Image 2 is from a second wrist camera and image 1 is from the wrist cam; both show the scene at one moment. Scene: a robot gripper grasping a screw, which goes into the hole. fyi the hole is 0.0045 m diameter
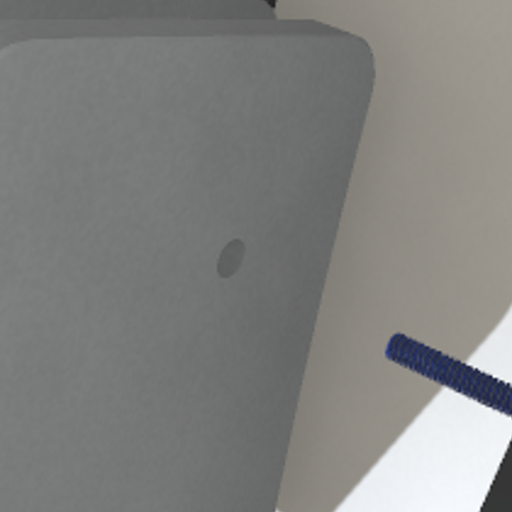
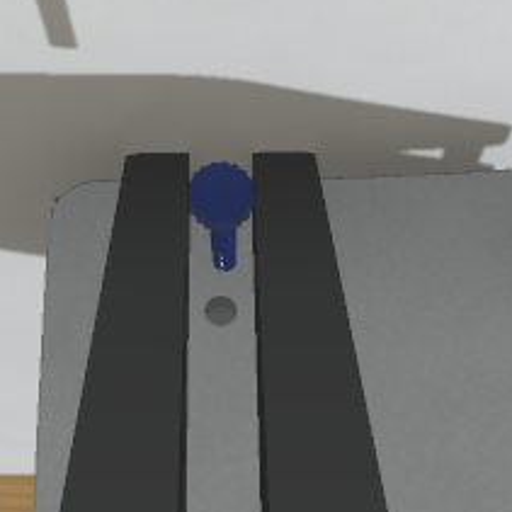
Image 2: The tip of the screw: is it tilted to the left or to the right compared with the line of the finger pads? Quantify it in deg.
Right, 1 deg
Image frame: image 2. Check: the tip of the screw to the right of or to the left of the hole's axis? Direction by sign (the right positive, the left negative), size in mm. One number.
0.6
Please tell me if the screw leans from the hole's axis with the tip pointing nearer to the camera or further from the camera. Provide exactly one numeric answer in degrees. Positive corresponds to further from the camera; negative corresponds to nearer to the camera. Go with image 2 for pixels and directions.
1
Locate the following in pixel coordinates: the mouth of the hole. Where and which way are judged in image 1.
(231, 258)
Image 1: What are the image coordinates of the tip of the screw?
(393, 345)
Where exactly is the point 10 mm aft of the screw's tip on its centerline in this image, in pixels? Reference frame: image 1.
(478, 385)
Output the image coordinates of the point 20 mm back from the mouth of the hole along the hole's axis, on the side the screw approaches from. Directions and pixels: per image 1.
(382, 334)
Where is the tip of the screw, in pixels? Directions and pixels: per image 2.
(224, 261)
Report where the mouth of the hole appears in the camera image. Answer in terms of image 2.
(220, 311)
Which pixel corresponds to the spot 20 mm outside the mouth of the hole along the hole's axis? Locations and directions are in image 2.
(220, 265)
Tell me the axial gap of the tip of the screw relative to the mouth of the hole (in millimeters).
21.4 mm
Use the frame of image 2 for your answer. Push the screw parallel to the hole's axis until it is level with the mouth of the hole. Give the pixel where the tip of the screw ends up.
(224, 310)
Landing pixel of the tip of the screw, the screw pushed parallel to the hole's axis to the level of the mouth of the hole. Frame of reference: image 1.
(230, 263)
